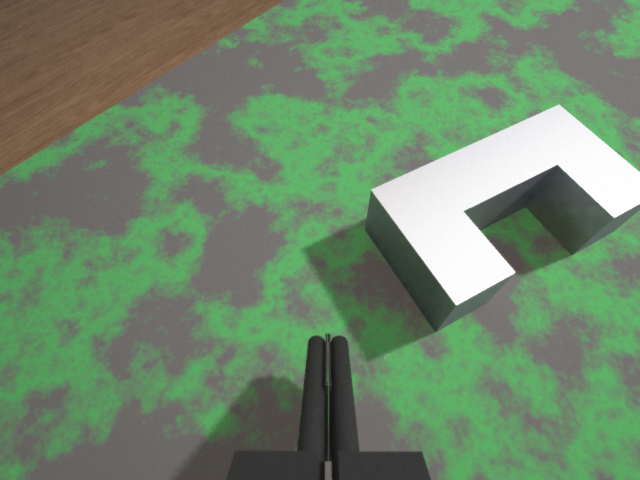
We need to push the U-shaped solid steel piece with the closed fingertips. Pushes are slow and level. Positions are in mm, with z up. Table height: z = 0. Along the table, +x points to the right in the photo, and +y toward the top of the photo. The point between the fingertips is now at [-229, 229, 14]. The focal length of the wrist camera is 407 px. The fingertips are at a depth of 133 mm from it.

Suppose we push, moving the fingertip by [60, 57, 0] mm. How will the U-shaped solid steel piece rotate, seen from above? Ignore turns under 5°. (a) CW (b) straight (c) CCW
b

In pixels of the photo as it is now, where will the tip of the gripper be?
[478, 217]

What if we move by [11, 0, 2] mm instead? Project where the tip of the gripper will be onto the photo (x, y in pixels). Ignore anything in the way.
[363, 364]
